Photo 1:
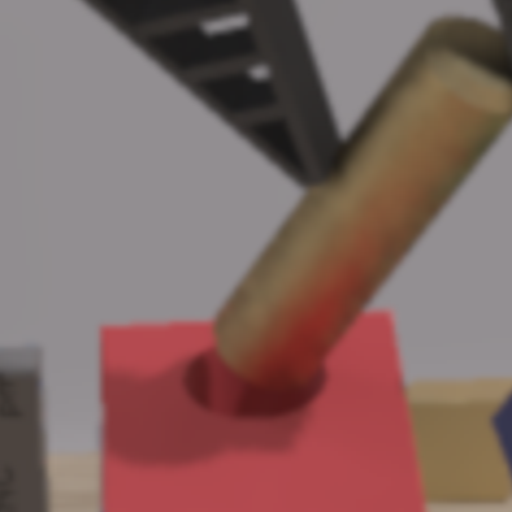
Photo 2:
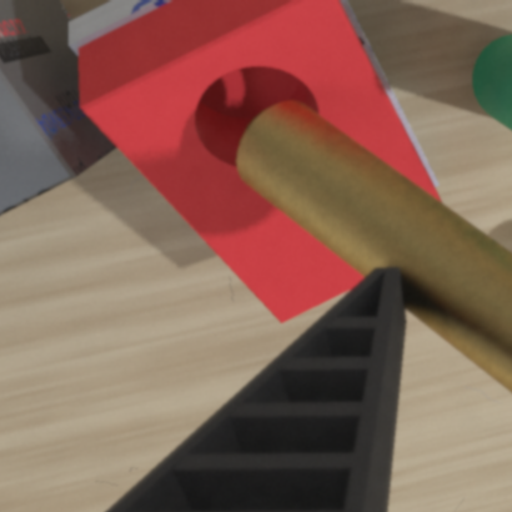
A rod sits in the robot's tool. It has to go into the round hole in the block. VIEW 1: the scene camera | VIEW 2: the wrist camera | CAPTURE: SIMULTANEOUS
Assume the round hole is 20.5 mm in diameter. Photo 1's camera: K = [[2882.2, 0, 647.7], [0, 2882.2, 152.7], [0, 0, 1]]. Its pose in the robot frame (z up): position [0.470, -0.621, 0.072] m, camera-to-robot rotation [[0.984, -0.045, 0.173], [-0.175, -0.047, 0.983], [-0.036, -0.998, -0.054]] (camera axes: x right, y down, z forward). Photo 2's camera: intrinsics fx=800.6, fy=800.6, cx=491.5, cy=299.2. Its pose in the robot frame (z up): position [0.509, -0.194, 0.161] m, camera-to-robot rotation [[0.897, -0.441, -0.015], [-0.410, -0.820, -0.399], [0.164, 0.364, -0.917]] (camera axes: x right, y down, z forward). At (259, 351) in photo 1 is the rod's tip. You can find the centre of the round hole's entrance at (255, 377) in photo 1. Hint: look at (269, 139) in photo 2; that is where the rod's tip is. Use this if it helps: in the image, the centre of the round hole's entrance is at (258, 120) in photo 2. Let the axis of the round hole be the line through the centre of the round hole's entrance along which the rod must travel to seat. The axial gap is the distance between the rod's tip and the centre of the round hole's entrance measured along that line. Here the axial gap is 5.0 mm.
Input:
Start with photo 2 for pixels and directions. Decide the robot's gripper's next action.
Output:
Swing the rod's back end 30° left and 9° to the near side, pivoting on its leading end. Then guide it straight in.
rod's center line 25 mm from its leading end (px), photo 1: (339, 245)
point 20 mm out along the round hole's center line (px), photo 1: (252, 259)
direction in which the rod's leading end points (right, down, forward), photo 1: [-0.52, 0.62, 0.59]
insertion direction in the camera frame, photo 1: [-0.05, 0.86, 0.51]
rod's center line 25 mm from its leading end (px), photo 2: (376, 219)
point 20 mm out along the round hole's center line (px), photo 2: (279, 194)
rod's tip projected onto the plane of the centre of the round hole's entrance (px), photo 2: (264, 122)
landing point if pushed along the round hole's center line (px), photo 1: (260, 380)
